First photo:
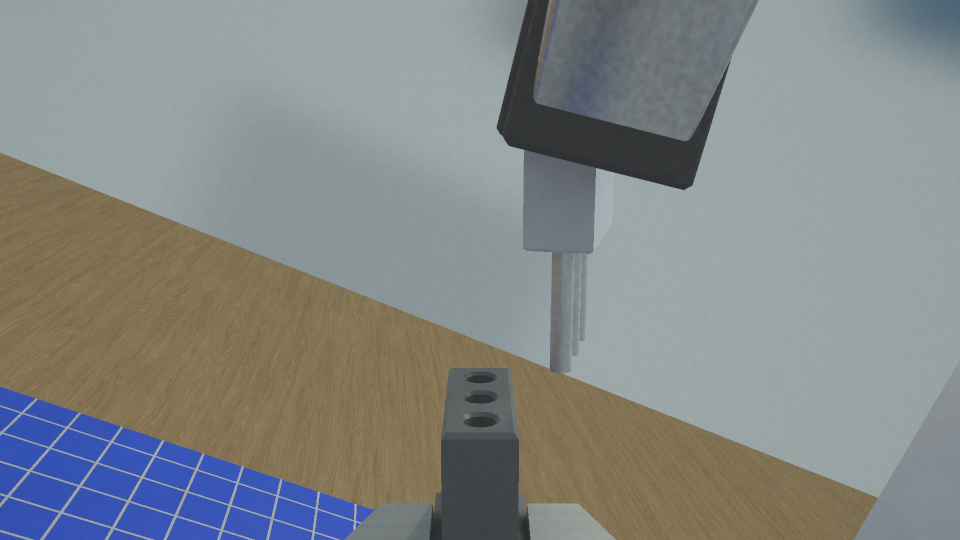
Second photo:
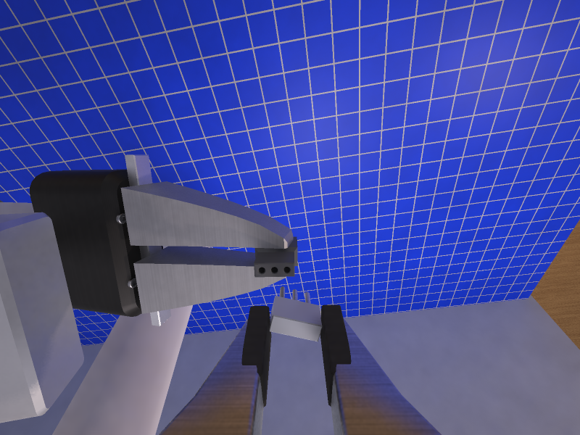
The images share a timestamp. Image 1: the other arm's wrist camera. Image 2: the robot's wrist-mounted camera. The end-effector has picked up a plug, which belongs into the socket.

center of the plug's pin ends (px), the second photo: (294, 291)
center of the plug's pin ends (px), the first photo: (568, 353)
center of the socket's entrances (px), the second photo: (274, 270)
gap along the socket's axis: 1 mm
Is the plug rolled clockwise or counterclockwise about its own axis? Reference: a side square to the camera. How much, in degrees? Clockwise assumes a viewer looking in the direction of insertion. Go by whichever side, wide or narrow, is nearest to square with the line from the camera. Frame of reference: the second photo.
15 deg clockwise
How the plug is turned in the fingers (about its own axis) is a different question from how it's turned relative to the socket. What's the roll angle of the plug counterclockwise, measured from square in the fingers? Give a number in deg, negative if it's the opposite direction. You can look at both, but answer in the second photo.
-15
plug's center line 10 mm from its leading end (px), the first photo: (571, 253)
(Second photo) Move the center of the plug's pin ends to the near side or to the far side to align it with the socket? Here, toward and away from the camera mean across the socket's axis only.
near side
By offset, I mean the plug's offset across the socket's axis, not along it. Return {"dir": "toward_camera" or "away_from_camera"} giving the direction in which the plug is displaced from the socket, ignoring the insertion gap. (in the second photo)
{"dir": "away_from_camera"}
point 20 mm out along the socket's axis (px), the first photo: (479, 169)
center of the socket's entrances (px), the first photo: (479, 396)
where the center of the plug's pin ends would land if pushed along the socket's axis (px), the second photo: (294, 289)
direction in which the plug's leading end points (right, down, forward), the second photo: [0.01, -0.23, 0.97]
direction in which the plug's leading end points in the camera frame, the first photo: [0.00, 0.98, 0.21]
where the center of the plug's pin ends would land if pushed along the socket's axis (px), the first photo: (568, 366)
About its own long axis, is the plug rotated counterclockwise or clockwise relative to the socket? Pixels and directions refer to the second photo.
clockwise
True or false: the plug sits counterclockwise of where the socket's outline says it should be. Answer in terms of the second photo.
False.
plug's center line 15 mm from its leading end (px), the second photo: (295, 313)
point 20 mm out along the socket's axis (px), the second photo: (270, 296)
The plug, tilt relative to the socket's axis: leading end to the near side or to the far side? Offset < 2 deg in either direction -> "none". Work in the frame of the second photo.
none
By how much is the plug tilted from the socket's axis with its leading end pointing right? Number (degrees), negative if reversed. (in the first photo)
0
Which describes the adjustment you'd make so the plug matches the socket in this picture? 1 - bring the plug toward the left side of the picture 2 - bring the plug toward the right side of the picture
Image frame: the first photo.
1
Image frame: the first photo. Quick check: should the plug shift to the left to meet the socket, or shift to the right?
It should shift to the left.
